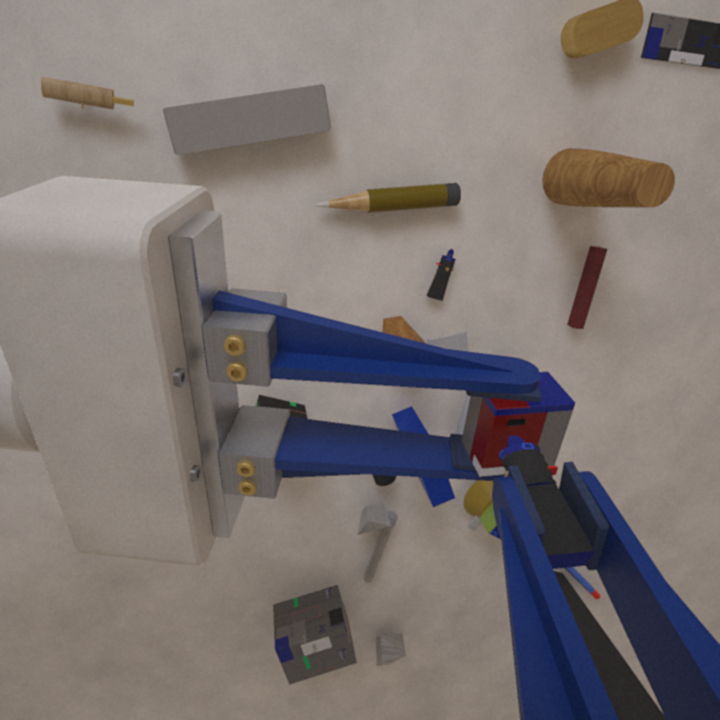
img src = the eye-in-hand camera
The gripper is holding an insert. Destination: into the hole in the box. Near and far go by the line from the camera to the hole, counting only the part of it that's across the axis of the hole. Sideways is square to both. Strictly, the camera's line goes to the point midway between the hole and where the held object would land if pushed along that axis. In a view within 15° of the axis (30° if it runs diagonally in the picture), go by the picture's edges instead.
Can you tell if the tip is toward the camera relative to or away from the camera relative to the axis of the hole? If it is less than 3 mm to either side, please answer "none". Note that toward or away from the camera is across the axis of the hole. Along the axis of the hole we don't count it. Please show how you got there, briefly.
Tip at (512, 436), hole at (516, 422)
Gap along the axis ≈ 2.1 mm
Pushed straight in, it lands at (509, 431)
Its miss has a component of 4.5 px away from the camera
Scale that way ≈ 2.56 px/mm
Offset = 4.5 / 2.56 = 1.8 mm
=> none
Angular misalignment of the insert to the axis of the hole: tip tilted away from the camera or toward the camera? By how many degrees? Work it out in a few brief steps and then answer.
If it were straight, the insert would be seen about 48° from end-on
It's seen about 51° from end-on
Its back end leans 51 - 48 = 3° away from the camera, so its tip points toward the camera
=> 3° toward
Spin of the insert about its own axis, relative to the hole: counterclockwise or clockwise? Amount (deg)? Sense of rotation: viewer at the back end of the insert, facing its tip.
7° counterclockwise
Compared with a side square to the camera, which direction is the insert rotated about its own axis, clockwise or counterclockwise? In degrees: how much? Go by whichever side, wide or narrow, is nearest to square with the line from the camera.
23° clockwise
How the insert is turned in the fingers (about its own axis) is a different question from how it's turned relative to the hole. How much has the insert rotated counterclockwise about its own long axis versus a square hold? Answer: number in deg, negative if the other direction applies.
-1
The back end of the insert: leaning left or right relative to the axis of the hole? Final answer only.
Left
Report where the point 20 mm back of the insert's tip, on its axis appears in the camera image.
(538, 497)
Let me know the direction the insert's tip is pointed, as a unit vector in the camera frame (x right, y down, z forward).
[-0.08, -0.62, 0.78]
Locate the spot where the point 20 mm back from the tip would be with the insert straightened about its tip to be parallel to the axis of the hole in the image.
(547, 491)
